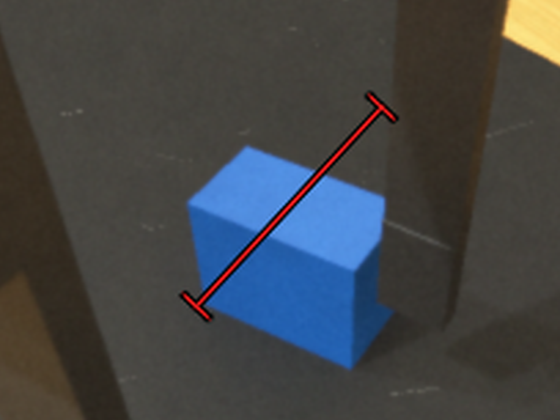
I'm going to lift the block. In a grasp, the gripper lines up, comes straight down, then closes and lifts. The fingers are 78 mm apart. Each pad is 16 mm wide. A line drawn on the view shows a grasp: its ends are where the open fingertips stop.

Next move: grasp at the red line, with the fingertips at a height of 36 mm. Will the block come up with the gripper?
No
